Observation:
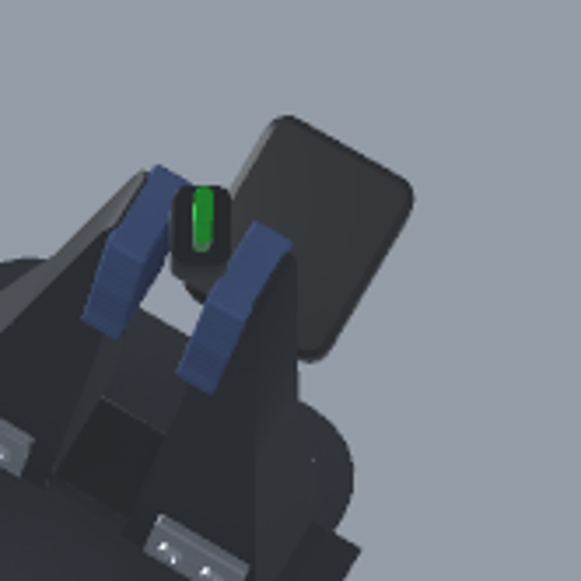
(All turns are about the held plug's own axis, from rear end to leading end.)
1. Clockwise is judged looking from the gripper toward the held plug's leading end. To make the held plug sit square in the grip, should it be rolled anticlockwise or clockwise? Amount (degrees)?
Anticlockwise, 30 deg
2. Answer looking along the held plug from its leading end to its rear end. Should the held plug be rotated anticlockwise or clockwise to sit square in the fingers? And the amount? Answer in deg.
Clockwise, 30 deg
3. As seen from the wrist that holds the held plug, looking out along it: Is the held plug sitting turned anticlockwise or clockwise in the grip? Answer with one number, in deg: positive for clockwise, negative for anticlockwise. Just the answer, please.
30
